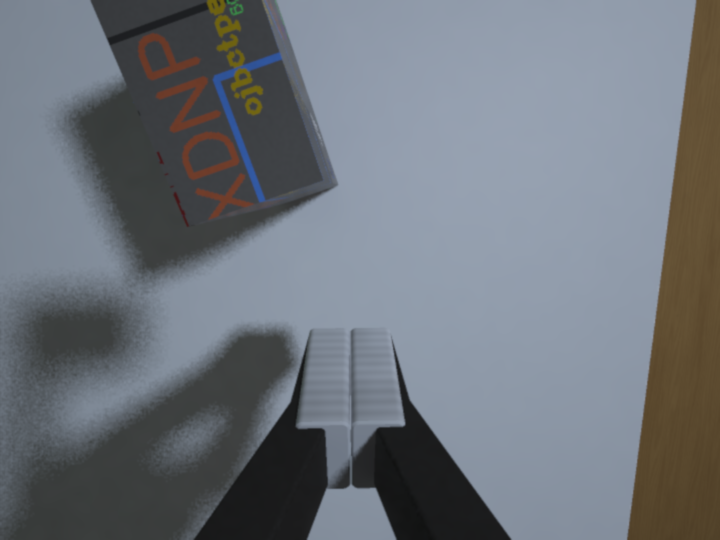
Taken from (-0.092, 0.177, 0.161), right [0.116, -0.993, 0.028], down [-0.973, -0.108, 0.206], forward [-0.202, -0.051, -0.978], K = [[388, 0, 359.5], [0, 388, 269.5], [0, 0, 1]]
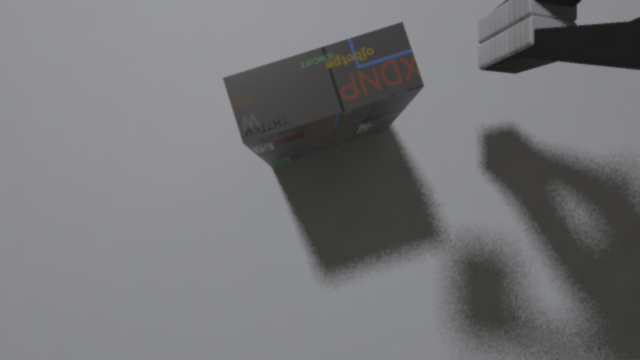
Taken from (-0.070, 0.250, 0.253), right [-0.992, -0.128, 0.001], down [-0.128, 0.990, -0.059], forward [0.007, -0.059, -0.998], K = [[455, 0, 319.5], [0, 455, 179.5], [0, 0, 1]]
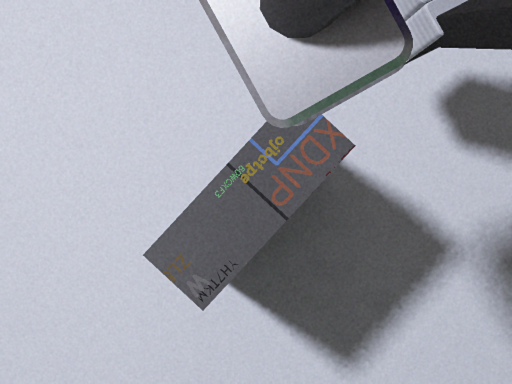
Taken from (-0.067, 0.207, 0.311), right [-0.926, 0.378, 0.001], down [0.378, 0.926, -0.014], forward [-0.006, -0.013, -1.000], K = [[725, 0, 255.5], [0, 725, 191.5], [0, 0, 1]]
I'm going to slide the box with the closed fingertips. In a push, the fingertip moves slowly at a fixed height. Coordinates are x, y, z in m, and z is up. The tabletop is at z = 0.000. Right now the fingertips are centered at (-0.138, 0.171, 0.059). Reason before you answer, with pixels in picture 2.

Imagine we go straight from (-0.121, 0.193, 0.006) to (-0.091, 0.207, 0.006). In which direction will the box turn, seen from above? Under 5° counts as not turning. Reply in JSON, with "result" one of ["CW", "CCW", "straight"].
Center of mass: (322, 110)
Path: (426, 114) to (367, 133)
Looking along the push, its line passes 0.011 m left of the center of mass.
Pushing on the left turns it clockwise.
Answer: {"result": "CW"}
